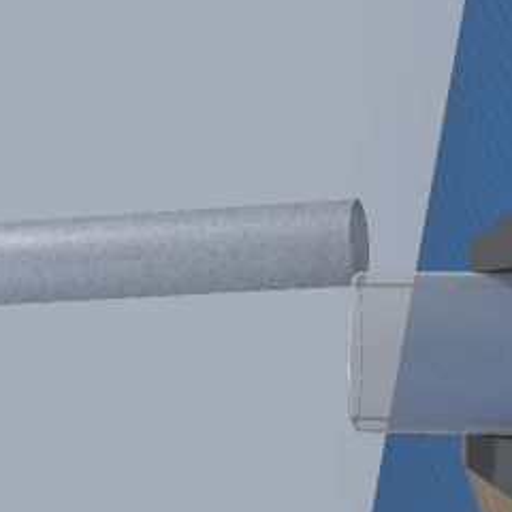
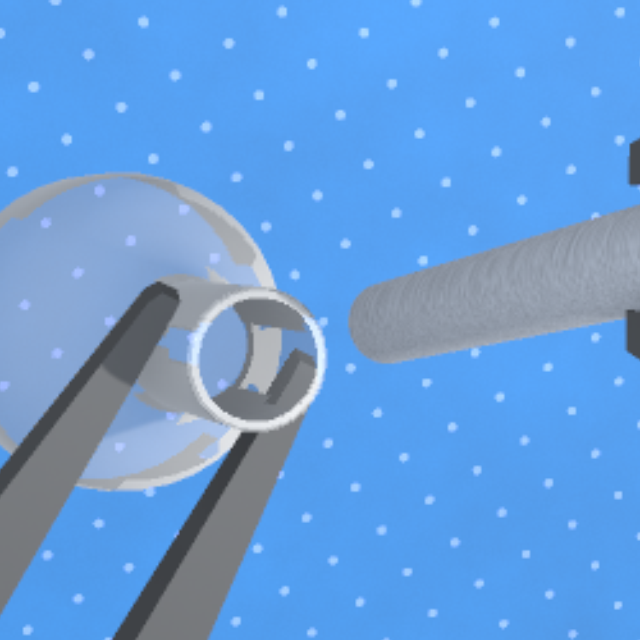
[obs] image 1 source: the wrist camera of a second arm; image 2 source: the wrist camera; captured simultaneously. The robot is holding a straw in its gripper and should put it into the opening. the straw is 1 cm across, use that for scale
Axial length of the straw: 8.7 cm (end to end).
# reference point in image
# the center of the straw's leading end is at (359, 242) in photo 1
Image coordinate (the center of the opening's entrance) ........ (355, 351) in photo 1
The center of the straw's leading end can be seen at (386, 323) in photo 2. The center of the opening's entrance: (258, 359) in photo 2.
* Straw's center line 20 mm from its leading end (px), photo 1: (194, 252)
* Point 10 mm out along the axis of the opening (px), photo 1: (264, 350)
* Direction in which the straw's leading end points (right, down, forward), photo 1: [0.97, -0.04, -0.23]
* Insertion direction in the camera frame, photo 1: [0.99, 0.02, -0.12]
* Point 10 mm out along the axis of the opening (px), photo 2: (284, 364)
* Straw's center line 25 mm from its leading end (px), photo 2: (464, 303)
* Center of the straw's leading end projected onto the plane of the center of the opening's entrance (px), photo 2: (384, 322)
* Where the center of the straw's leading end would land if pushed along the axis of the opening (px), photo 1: (366, 242)
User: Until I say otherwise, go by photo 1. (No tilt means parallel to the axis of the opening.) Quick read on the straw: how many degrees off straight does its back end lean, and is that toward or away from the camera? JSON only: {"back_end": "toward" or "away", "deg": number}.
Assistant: {"back_end": "away", "deg": 7}
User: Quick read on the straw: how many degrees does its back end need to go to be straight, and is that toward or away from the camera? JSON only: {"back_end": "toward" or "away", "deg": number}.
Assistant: {"back_end": "toward", "deg": 7}
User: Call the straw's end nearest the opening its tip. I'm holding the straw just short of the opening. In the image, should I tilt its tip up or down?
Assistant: Down
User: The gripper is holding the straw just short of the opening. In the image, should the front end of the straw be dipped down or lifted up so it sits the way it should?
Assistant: down
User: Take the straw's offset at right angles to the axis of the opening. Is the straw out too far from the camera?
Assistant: Yes
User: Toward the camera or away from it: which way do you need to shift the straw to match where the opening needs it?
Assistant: Toward
